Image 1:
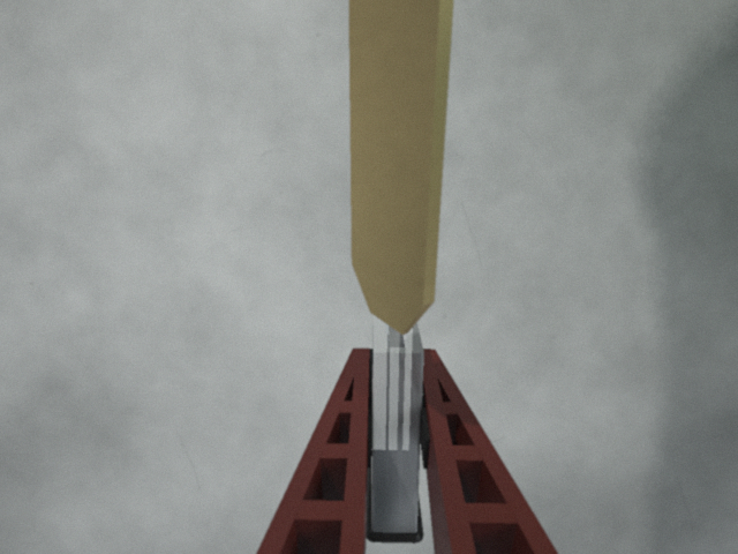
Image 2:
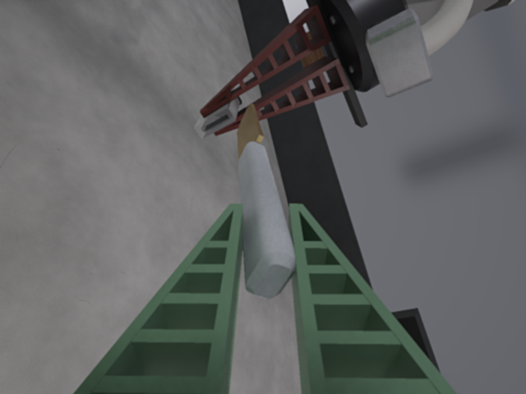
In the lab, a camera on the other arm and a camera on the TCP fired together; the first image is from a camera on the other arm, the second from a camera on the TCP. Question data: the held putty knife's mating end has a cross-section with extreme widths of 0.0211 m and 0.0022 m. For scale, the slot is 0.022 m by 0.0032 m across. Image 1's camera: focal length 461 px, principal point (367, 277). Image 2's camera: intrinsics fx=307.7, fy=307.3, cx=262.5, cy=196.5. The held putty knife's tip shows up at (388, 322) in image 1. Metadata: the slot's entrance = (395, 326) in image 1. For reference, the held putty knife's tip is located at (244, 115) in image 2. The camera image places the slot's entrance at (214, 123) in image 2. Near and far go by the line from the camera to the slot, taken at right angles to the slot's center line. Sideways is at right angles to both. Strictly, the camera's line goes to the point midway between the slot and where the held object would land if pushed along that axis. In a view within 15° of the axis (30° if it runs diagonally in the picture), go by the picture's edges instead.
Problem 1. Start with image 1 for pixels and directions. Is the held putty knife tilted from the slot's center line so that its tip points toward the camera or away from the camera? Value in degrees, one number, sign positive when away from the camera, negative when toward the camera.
7
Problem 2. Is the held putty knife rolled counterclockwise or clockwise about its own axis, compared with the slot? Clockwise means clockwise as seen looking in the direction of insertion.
Counterclockwise
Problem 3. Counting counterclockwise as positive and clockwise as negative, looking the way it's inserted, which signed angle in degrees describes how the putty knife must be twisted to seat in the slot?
-34°
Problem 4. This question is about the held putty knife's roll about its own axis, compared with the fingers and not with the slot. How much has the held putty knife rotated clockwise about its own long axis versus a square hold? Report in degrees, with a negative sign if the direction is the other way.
27
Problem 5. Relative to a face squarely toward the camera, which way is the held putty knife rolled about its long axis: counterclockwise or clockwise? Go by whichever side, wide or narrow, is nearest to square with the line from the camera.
Counterclockwise
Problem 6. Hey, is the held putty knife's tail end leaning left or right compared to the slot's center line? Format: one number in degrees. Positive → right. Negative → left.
0
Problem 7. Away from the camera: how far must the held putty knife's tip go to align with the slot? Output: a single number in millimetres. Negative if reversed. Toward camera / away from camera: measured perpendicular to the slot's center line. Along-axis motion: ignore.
24.2
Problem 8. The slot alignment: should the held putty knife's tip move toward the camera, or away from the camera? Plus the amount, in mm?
Away, 24.2 mm
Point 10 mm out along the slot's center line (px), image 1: (396, 285)
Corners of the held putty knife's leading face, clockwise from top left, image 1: (370, 312), (375, 311), (407, 333), (402, 335)
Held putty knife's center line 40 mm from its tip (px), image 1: (393, 75)
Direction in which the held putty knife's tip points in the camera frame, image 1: [0.00, 0.92, 0.38]
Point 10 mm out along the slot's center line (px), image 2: (212, 128)
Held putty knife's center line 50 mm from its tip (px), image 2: (248, 139)
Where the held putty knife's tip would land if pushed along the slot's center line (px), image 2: (245, 110)
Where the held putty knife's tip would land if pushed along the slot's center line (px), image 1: (387, 374)
